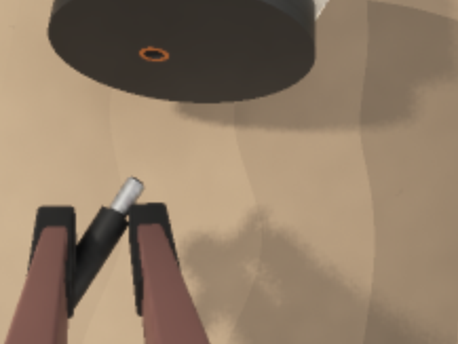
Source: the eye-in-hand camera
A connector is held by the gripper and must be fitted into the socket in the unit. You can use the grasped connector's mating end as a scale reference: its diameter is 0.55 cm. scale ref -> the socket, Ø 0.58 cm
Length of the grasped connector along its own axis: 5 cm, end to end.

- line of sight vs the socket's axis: 65 degrees
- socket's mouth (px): [154, 54]
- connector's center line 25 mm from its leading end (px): [86, 259]
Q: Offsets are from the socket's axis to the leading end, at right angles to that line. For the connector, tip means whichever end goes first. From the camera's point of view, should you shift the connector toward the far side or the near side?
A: The near side
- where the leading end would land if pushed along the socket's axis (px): [152, 59]
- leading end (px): [137, 180]
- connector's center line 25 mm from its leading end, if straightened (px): [124, 273]
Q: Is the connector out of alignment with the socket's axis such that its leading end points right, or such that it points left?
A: right
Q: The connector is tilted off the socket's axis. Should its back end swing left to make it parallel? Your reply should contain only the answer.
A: no
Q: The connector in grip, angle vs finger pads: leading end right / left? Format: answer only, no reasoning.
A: right
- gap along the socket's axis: 35.5 mm
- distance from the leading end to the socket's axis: 3.4 mm
